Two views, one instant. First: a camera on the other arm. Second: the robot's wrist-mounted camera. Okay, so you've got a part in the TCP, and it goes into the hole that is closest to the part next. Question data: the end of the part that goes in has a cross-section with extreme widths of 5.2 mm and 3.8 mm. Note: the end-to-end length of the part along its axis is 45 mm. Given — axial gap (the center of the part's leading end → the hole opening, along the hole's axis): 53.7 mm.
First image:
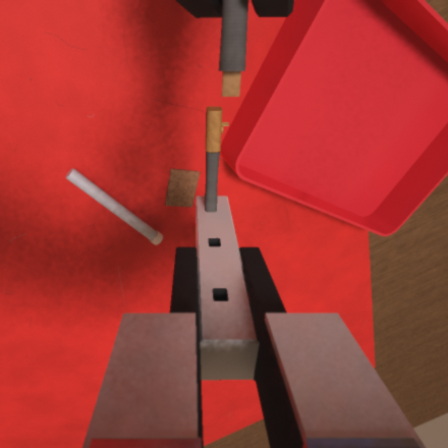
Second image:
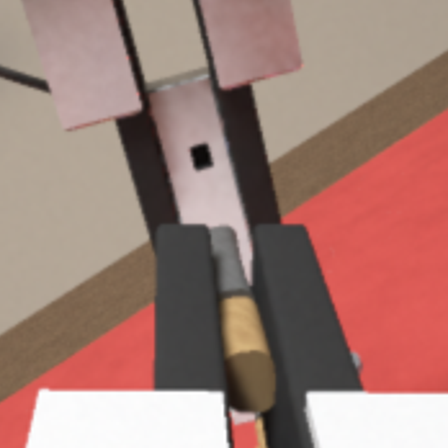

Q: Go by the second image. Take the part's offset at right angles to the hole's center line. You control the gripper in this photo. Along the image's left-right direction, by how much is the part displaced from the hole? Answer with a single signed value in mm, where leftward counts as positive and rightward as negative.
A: -1.1 mm

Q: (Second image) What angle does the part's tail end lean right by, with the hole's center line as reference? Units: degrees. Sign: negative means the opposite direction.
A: 1

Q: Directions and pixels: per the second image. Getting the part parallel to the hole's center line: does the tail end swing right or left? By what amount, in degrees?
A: 1° left

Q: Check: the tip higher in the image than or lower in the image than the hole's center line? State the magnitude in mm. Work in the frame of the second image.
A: 3.5 mm lower

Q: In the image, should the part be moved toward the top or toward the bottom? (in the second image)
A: Top

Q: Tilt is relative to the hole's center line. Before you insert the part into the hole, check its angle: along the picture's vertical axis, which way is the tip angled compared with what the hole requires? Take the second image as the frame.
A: Up

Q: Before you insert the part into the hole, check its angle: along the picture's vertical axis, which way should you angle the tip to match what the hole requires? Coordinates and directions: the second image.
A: Down
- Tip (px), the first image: [230, 95]
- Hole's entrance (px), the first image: [220, 294]
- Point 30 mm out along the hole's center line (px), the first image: [226, 202]
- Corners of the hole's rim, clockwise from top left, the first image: [212, 288], [227, 288], [228, 301], [213, 301]
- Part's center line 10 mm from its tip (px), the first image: [233, 40]
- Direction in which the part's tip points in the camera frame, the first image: [0.00, 0.85, 0.53]
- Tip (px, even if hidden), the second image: [220, 245]
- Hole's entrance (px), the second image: [201, 157]
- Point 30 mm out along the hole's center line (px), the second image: [207, 189]
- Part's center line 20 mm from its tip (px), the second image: [230, 294]
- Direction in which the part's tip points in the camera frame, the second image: [0.03, -0.33, 0.94]
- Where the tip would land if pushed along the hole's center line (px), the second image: [206, 172]
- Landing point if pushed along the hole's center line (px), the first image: [218, 286]

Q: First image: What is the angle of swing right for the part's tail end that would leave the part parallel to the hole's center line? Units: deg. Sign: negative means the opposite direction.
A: 1

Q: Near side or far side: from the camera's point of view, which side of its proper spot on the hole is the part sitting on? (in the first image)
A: Far side

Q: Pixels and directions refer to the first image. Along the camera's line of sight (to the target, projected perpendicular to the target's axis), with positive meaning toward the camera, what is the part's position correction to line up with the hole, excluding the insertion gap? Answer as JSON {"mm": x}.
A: {"mm": 3.7}

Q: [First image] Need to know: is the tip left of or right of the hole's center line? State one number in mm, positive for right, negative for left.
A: -0.6
